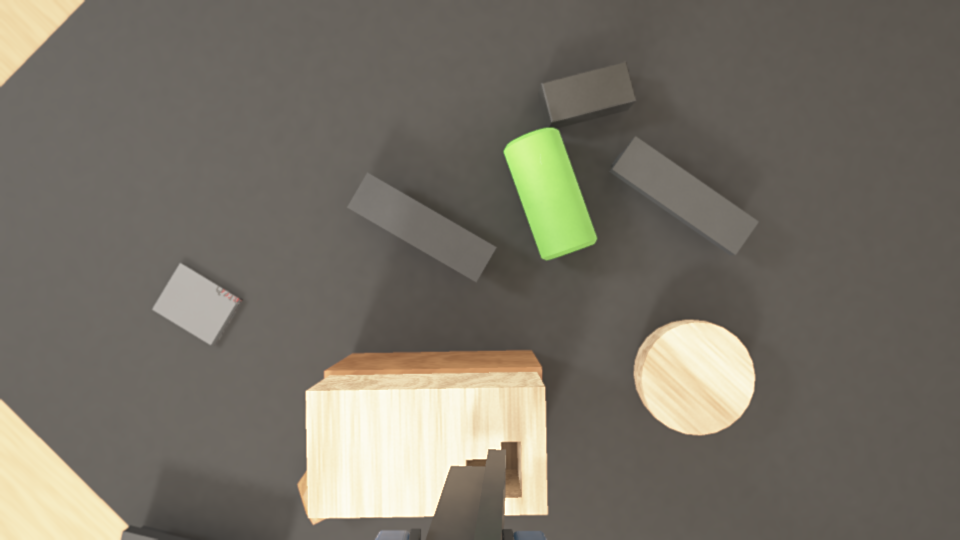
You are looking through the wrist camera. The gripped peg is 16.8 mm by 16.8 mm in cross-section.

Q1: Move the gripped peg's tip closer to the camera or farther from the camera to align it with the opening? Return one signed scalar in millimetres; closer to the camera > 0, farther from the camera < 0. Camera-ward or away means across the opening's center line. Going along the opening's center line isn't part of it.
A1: -1.2
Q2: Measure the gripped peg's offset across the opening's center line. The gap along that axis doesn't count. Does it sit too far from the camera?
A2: No.
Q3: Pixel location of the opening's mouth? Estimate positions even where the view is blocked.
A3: (493, 470)
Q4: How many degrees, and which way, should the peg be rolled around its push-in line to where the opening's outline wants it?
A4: 2.0° counterclockwise.
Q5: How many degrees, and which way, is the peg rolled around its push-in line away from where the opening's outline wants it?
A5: 2.0° clockwise.
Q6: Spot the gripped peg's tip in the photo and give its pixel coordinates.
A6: (477, 476)
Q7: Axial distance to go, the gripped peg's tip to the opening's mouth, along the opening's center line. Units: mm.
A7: 8.7 mm
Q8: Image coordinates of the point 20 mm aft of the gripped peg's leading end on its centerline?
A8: (472, 503)
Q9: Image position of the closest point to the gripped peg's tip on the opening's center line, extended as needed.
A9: (494, 480)
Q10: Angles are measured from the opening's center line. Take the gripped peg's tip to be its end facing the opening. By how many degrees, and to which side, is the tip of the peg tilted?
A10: 3.3° to the right
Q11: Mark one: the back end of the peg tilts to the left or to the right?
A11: left
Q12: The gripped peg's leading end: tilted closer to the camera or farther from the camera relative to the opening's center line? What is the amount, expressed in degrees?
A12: 0.1° closer
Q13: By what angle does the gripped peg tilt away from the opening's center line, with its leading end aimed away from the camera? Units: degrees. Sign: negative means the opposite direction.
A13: -0.1
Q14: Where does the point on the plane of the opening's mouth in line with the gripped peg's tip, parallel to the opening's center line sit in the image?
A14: (478, 466)
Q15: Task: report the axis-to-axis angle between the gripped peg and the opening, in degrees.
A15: 3.3
